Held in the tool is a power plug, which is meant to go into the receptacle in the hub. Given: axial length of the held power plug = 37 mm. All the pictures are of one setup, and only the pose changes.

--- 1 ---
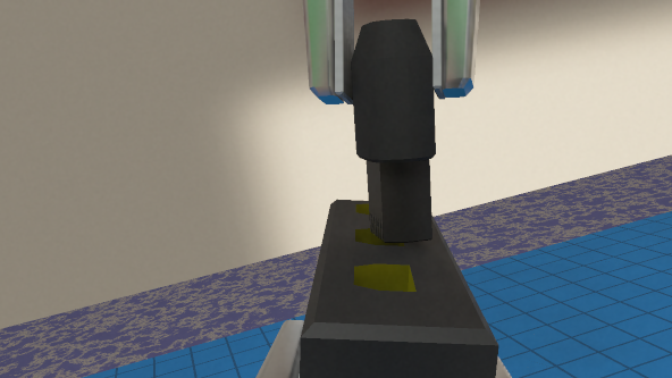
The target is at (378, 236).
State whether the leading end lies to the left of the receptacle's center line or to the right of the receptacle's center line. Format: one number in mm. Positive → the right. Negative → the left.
3.8
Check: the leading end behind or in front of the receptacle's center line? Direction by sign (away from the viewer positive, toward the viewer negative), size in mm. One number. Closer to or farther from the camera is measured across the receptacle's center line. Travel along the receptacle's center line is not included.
-1.6
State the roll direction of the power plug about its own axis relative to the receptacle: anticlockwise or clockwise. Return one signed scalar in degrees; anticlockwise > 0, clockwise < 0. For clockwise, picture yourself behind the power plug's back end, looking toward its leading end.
13
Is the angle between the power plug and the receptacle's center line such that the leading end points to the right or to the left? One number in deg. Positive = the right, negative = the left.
6
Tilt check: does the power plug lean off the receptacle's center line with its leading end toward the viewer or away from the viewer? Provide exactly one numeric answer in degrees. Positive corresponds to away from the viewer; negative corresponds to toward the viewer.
-1
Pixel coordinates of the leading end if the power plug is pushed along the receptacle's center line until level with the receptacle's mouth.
(398, 239)

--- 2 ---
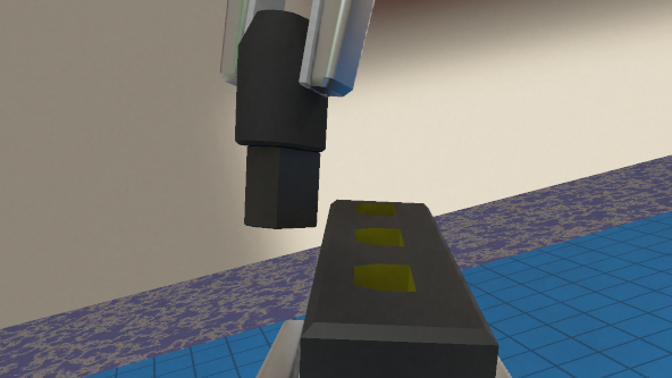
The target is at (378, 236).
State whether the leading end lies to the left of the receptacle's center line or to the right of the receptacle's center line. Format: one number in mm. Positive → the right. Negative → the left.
-19.0
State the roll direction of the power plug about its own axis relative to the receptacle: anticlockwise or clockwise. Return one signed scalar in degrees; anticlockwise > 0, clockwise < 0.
-27
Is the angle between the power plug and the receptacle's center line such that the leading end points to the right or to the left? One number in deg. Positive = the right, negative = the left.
-1
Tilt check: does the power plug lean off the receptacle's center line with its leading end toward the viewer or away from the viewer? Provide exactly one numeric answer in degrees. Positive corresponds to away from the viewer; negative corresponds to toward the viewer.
-9
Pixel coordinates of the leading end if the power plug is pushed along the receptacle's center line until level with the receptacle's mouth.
(278, 232)

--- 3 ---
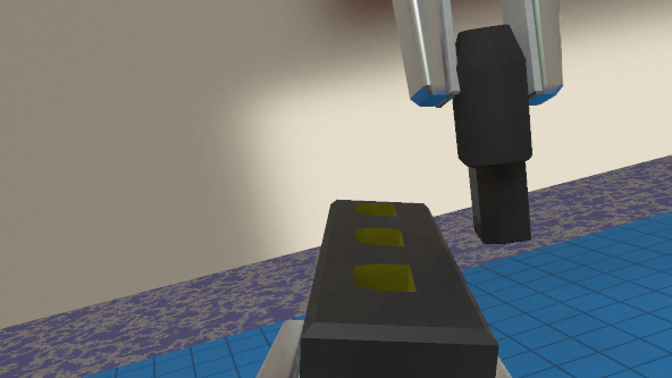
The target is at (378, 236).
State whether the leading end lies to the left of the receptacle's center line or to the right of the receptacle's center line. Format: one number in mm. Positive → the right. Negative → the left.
23.1
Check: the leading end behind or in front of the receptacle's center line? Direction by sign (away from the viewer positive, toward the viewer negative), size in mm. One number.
3.3
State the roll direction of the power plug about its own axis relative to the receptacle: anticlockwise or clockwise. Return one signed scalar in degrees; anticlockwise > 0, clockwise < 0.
0
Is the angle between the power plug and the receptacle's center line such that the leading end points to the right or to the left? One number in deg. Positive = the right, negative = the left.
11
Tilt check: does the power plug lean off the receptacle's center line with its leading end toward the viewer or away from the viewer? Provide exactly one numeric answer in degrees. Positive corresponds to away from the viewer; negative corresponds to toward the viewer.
2
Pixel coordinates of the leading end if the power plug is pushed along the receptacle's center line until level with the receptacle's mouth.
(500, 241)

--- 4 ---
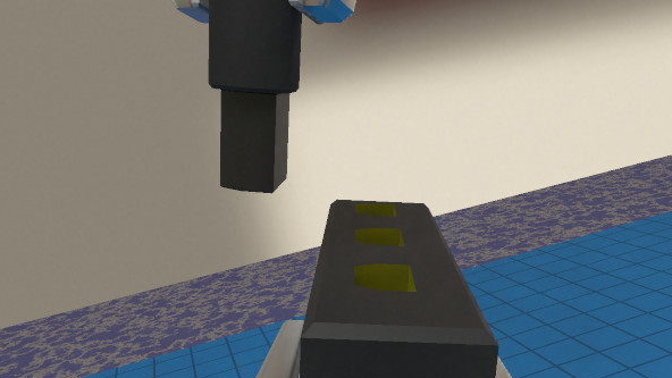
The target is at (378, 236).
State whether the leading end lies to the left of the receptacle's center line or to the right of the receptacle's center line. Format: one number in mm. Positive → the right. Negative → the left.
-21.8
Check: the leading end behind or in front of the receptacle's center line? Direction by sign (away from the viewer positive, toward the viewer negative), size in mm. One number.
-17.7
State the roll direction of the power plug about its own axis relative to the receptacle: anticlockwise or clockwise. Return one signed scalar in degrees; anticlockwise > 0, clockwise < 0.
-2
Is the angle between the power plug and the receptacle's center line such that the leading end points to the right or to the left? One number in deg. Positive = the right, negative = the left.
-1
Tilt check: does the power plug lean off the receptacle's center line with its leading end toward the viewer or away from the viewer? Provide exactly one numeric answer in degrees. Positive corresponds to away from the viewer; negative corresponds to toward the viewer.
1
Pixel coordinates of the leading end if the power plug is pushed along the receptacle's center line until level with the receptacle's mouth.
(253, 256)

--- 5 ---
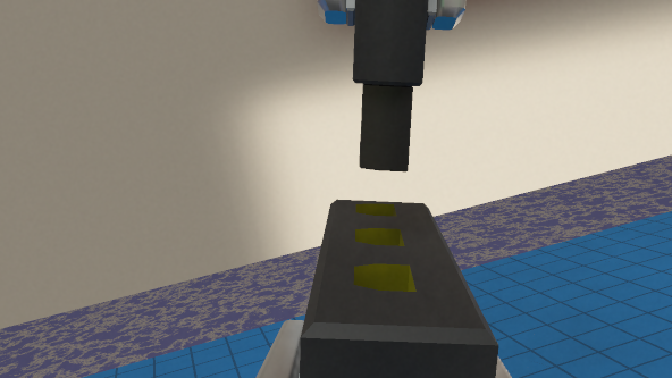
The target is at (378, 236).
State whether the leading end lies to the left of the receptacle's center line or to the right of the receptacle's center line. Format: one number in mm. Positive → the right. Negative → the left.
0.0
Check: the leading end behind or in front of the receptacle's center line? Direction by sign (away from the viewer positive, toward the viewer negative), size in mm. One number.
0.0
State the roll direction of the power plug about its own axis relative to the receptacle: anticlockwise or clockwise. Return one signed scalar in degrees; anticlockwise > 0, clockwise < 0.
0
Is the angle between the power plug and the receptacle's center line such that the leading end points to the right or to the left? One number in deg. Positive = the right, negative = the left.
0
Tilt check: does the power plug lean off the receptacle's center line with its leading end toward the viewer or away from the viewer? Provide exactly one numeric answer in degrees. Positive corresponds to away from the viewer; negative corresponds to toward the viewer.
0
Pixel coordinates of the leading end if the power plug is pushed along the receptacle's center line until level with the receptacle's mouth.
(378, 236)

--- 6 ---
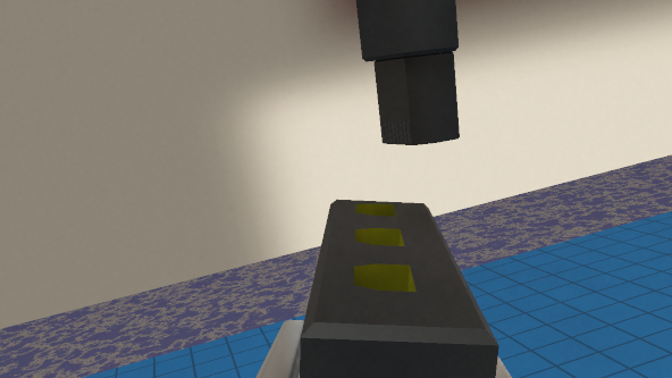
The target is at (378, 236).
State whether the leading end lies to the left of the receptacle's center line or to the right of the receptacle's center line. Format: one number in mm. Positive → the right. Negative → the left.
6.0
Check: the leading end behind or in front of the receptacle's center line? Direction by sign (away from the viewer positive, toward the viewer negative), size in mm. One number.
-2.5
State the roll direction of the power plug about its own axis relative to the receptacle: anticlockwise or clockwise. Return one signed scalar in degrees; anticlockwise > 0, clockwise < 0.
30
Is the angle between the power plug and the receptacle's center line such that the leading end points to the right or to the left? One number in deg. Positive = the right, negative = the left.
9
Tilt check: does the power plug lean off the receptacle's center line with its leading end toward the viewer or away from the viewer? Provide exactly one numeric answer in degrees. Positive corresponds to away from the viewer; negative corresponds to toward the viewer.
1
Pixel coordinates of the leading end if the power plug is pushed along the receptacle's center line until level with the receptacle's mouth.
(410, 240)

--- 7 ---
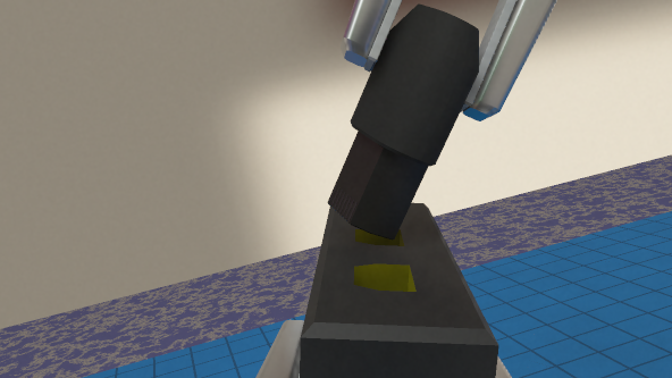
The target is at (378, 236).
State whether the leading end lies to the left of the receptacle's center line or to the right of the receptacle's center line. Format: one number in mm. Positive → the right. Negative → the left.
-4.1
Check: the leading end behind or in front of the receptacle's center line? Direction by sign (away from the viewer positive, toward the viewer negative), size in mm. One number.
-5.7
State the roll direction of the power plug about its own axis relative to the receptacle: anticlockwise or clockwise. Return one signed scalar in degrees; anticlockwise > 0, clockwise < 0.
28
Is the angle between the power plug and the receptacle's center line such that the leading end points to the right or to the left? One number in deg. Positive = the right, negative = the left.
-21
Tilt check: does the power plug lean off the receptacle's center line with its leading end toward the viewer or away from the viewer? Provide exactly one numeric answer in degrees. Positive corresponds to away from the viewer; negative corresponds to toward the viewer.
1
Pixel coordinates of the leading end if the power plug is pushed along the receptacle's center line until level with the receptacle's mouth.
(356, 242)

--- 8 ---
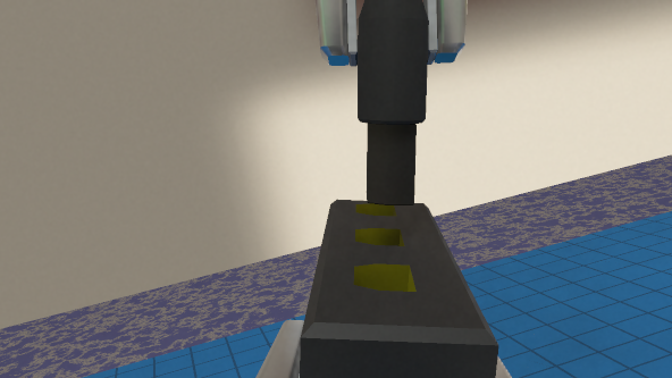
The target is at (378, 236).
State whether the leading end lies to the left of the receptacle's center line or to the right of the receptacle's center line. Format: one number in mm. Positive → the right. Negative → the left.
1.6
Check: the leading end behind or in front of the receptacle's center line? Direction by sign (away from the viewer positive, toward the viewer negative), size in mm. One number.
1.7
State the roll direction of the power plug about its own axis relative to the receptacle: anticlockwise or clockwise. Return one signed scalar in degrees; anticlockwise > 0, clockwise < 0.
0
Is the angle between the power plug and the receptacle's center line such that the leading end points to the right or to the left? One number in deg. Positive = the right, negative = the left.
2
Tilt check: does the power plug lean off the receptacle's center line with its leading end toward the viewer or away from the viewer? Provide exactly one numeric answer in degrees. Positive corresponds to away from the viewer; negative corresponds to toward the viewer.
0
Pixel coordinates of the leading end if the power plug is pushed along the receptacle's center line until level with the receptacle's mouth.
(387, 234)
